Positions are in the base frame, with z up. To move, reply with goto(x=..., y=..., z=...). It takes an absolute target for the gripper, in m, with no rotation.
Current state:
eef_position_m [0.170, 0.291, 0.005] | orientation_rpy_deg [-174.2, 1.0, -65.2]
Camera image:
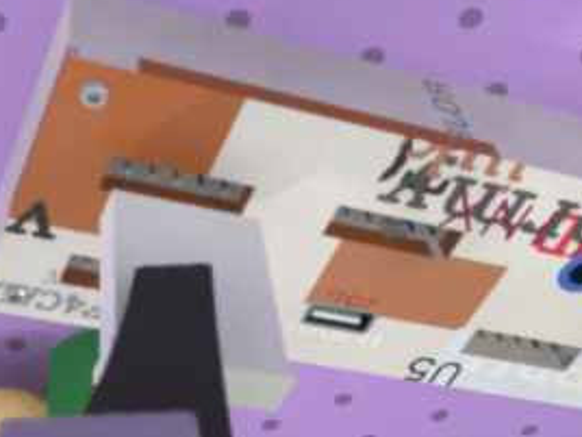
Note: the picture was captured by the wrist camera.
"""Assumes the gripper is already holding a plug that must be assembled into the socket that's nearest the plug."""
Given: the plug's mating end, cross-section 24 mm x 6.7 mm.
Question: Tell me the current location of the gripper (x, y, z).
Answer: [0.170, 0.291, 0.005]
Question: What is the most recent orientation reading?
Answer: [-174.2, 1.0, -65.2]
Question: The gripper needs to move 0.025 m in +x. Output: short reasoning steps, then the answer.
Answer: Now at [0.170, 0.291, 0.005]
Move by [0.025, 0.000, 0.000]
x: 0.170 + 0.025 = 0.195
y: 0.291 + 0.000 = 0.291
z: 0.005 + 0.000 = 0.005
So: goto(x=0.195, y=0.291, z=0.005)
